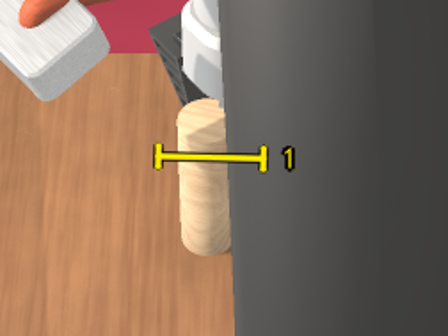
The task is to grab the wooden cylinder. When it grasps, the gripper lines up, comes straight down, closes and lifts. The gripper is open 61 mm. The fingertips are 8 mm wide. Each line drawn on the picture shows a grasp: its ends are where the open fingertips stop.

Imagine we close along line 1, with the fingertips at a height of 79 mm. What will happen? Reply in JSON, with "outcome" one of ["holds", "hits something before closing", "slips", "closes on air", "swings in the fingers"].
{"outcome": "holds"}
